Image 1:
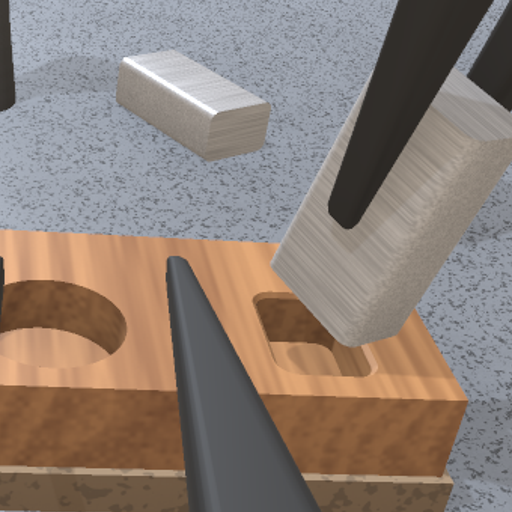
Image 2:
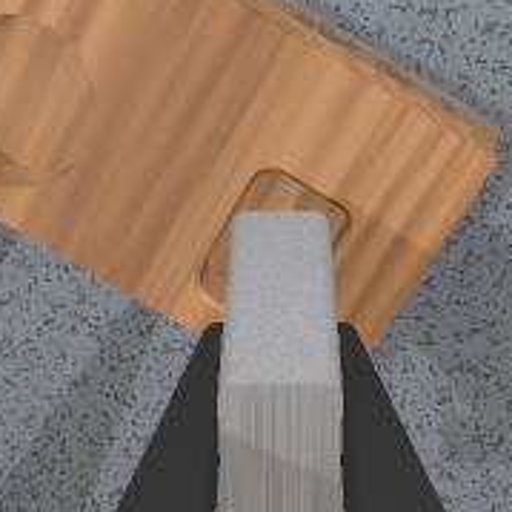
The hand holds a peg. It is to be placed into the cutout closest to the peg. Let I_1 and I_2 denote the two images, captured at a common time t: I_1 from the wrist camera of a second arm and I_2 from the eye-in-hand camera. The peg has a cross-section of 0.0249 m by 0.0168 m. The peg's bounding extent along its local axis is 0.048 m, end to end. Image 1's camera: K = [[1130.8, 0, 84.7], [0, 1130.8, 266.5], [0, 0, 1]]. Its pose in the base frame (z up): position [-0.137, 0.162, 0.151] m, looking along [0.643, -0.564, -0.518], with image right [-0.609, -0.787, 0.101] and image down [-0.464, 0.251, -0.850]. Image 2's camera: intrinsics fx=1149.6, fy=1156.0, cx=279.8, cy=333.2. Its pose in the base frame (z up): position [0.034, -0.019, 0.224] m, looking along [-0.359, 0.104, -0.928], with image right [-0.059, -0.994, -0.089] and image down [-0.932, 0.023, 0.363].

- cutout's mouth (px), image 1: x=312, y=332
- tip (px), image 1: x=333, y=296
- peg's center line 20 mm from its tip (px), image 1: x=380, y=218
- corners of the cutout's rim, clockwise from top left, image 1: x=253, y=293, x=340, y=297, x=377, y=374, x=282, y=371
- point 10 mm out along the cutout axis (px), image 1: x=323, y=289
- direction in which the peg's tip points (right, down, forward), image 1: [-0.29, 0.74, 0.61]
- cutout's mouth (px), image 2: x=272, y=254
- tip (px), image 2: x=280, y=275
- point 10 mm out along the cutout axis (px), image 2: x=266, y=272
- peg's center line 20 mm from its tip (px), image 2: x=280, y=342
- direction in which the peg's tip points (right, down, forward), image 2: [0.00, -0.56, 0.83]
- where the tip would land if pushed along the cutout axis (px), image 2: x=284, y=260
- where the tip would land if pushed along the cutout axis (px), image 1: x=324, y=332

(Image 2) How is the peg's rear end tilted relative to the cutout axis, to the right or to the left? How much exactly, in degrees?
8 deg right

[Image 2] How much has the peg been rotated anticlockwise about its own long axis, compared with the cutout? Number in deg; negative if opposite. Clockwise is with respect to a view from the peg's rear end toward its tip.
29

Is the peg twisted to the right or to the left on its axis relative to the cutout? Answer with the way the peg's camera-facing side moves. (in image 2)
left

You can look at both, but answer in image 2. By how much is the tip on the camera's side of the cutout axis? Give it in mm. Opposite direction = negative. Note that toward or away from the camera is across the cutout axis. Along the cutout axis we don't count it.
-0.4

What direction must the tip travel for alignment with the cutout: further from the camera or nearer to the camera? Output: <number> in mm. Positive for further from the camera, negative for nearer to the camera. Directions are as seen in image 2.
-0.4

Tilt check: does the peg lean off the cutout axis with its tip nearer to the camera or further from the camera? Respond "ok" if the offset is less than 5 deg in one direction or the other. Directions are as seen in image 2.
nearer

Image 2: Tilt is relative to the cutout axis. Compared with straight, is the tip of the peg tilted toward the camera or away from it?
The tip is tilted 11° toward the camera.

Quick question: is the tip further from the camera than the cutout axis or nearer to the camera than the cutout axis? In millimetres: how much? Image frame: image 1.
1.1 mm further
